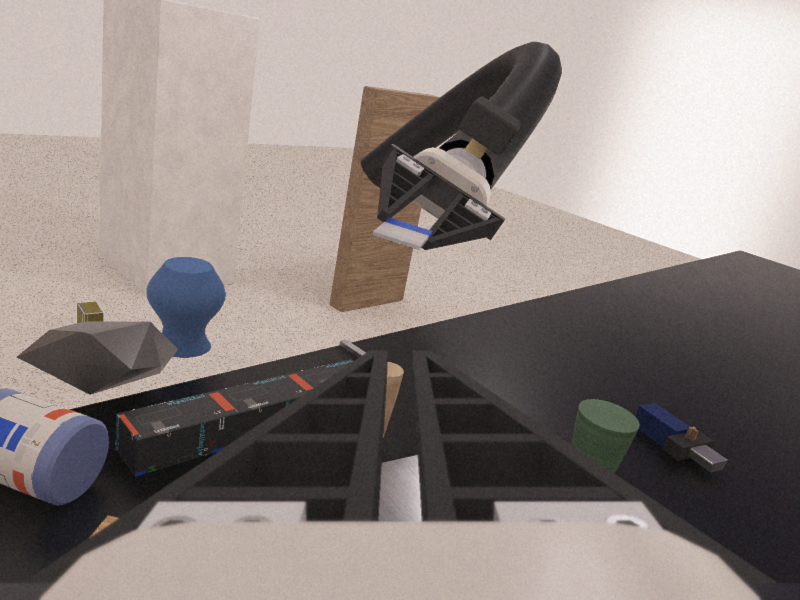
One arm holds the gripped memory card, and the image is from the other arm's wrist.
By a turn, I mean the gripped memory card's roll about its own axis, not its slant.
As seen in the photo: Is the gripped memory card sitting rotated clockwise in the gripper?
No

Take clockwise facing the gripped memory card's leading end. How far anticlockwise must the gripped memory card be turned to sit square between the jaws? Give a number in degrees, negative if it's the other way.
-17
